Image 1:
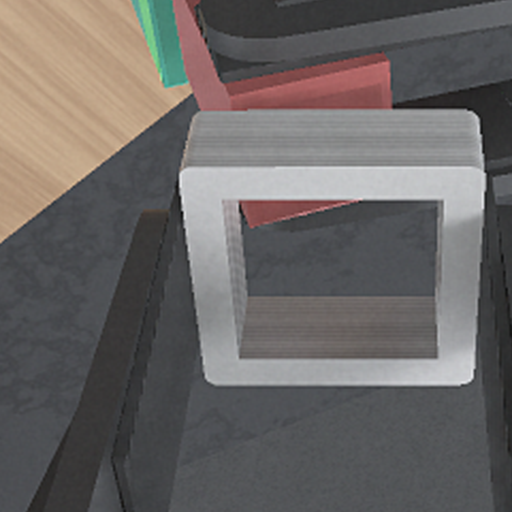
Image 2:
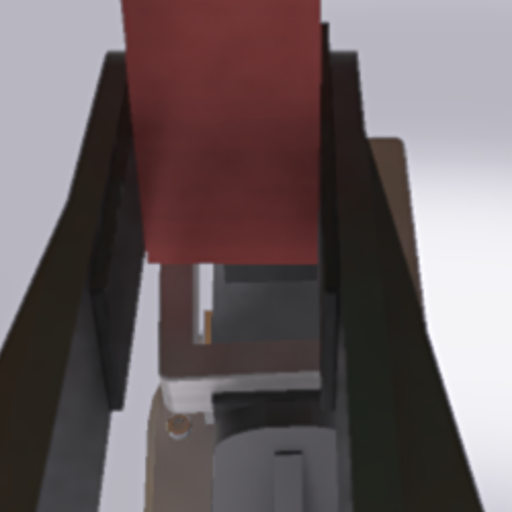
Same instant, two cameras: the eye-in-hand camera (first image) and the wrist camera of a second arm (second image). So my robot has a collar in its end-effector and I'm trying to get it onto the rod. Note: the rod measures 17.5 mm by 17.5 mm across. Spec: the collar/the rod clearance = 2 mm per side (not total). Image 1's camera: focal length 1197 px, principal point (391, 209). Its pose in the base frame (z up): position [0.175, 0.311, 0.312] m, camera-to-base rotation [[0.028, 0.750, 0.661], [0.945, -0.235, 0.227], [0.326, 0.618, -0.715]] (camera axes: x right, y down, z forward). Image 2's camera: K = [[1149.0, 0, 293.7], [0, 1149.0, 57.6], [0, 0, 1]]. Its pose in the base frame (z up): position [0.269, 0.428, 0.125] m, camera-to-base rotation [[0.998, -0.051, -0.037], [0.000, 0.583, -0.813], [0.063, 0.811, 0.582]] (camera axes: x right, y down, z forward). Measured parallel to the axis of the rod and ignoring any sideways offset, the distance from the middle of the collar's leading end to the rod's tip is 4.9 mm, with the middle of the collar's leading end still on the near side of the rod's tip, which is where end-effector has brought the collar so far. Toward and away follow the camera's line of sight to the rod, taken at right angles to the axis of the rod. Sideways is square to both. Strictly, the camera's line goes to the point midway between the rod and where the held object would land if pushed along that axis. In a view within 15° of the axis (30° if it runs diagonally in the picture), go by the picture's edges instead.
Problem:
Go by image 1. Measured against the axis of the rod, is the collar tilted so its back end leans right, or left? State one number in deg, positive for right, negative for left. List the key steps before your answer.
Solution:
Leading end at (339, 222)
10 mm back along its center line: (336, 282)
If it were straight, that would be at (368, 278)
The difference has a component of 30.4 px left
At about 9.8 px/mm, that's 30.4 / 9.8 = 3.1 mm
Its back end leans asin(3.1 / 10) = 18° that way, so its leading end points right
So: -18
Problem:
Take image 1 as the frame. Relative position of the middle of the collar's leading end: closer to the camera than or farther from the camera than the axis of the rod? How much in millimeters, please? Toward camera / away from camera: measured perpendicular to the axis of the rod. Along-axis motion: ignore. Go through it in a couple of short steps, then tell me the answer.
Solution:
Image 1: leading end at (339, 222), rod at (321, 154)
Image 2: leading end at (289, 249), rod at (236, 217)
Let g be the gap along the axis, d the offset away from image 1's camera, and s the offset to the right in image 1
s ≈ -1.8 mm
In image 1 it looks 7.4 mm out along the axis: 0.6 g + 0.8 d + 0.01 s = 7.4
In image 2 it looks 5.8 mm across the axis (right is positive): 0.93 d - 0.37 s = 5.8
Solving: g = 5.0 mm, d = 5.5 mm
So: 5.5 mm farther
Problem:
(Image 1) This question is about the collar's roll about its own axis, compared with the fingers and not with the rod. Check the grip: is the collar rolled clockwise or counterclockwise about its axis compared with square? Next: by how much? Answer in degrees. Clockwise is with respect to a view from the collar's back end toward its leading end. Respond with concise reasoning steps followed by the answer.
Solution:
Across its leading end, its midline runs from (204, 222) to (473, 222)
Square in the fingers, that would run from (204, 224) to (473, 220)
So it's rolled about 1° clockwise
So: 1 degree clockwise
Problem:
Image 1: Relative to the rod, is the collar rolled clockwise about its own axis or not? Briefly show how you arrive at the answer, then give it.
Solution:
Across its leading end, its midline runs from (204, 222) to (473, 222)
Matched to the rod, that would run from (205, 227) to (473, 216)
So it's rolled about 3° clockwise
So: yes
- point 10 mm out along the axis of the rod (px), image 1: (349, 206)
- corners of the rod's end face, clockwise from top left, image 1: (249, 113), (381, 82), (388, 191), (265, 222)
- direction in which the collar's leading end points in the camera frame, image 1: [0.00, -0.61, 0.79]
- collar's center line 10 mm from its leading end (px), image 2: (288, 286)
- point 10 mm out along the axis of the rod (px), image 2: (238, 281)
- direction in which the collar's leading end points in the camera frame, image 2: [0.01, -0.58, -0.81]
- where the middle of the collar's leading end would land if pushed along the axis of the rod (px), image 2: (289, 216)
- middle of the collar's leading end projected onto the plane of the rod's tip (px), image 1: (325, 196)
